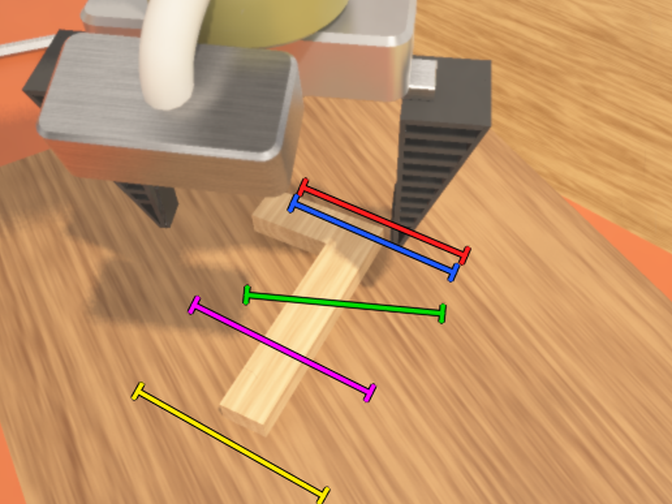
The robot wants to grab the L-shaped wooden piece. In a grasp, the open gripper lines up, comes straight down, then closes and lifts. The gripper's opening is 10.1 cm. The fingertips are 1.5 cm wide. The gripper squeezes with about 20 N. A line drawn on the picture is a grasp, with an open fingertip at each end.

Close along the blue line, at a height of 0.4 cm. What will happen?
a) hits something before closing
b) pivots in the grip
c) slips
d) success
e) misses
a
